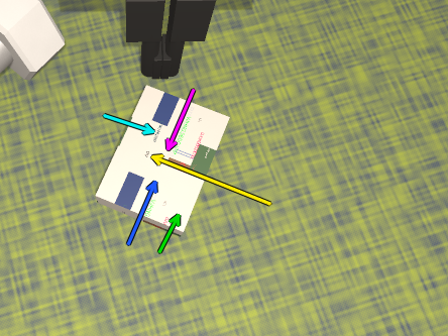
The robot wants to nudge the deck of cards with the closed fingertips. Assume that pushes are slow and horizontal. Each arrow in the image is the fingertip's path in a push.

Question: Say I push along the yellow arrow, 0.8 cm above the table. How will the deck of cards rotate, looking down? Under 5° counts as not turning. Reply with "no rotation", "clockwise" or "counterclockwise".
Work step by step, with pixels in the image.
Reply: The push goes from (269, 203) to (153, 156).
In the image, it goes mostly left.
The center of mass is at (163, 160).
The push's line passes through the center of mass.
Pushing left, through the center of mass, slides it with almost no turn.
Answer: no rotation
